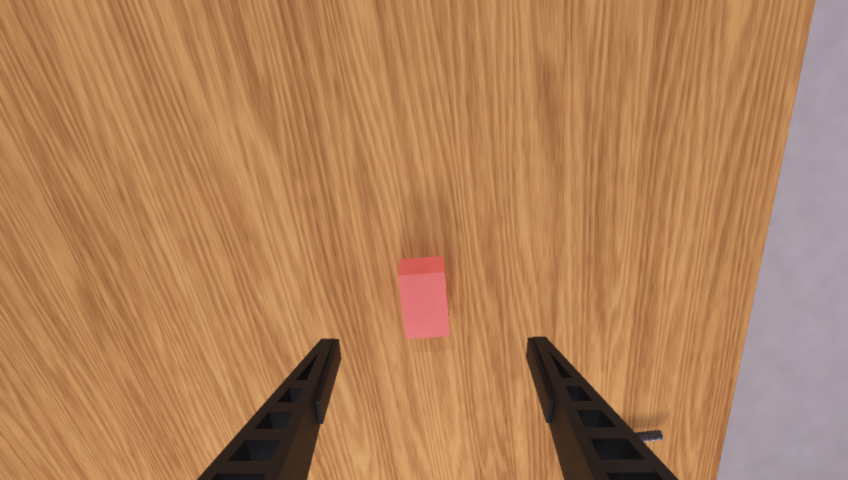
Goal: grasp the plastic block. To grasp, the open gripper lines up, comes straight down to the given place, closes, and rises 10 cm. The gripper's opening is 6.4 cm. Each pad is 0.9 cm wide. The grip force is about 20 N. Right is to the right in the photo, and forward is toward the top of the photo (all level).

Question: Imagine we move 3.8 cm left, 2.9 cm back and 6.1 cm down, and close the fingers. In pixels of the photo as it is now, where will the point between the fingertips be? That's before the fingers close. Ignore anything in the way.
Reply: (356, 315)

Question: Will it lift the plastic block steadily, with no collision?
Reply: No
